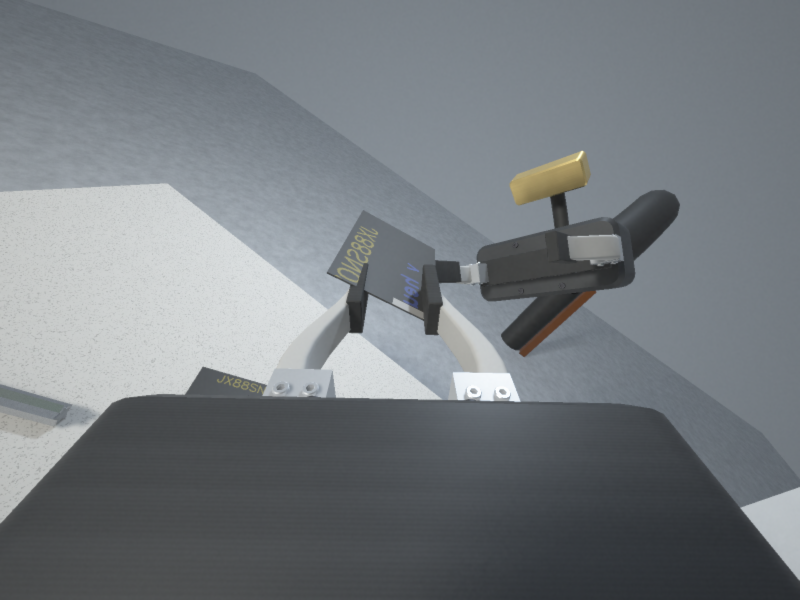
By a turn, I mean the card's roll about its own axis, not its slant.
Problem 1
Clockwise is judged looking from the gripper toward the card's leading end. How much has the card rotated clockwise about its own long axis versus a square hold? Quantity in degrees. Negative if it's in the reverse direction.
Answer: 27
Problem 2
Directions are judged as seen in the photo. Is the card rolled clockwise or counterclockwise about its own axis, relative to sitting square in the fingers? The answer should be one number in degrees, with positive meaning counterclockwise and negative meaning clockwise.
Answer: -27
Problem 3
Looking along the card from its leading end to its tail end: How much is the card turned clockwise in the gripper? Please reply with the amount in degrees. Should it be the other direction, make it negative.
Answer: -27
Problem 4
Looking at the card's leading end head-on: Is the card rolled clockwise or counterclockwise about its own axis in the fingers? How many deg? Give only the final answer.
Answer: counterclockwise, 27°
